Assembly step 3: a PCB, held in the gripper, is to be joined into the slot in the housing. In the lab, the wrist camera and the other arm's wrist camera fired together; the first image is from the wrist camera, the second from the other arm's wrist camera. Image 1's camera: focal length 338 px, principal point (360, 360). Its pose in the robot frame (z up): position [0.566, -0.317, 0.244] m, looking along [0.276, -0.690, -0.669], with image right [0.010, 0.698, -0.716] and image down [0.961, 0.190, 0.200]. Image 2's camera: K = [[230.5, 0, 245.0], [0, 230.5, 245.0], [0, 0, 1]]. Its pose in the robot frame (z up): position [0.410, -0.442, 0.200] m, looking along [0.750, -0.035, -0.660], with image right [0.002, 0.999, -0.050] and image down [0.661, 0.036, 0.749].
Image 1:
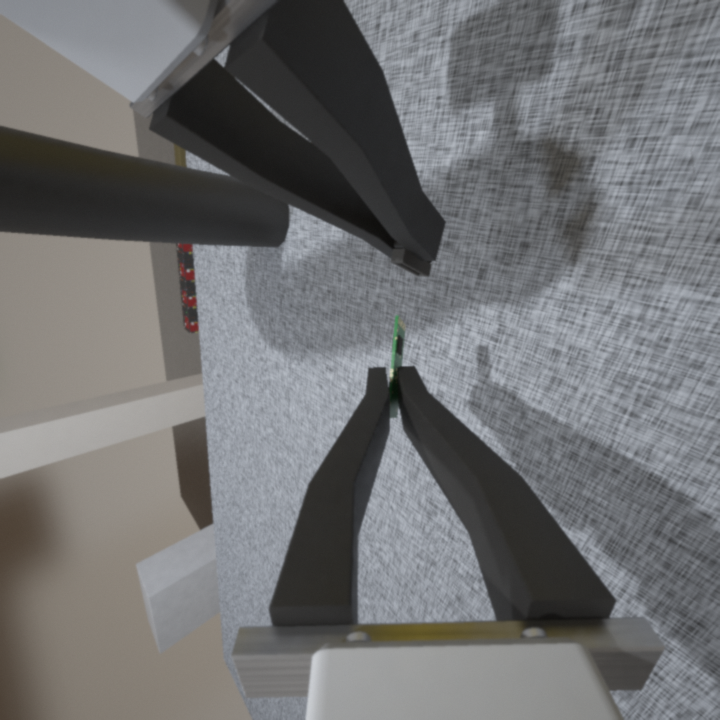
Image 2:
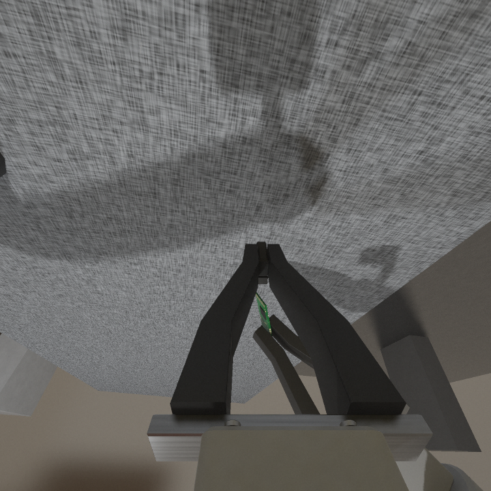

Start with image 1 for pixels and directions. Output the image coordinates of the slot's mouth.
(410, 270)
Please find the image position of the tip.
(400, 320)
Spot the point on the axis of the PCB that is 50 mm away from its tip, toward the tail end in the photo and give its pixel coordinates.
(392, 411)
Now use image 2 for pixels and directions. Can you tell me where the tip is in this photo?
(260, 298)
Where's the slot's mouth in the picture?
(261, 273)
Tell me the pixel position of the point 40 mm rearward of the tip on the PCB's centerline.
(266, 329)
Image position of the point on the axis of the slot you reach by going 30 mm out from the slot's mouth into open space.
(260, 299)
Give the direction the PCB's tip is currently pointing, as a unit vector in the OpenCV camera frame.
[-0.18, -0.88, -0.45]
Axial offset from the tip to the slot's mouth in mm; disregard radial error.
28 mm
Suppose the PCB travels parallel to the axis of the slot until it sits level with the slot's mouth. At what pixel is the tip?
(261, 273)
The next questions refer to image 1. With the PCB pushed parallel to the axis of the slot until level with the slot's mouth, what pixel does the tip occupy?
(411, 270)
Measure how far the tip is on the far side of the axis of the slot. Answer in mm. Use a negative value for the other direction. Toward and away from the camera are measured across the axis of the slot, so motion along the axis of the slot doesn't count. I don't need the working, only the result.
0
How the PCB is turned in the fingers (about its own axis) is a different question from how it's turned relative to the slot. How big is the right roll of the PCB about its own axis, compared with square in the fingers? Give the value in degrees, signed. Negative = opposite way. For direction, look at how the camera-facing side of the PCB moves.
-16.7
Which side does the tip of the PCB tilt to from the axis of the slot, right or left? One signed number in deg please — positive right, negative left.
-6.0
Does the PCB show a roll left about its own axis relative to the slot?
No
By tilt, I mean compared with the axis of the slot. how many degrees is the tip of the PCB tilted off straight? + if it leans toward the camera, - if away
-9.7°
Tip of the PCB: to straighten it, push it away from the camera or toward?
Toward
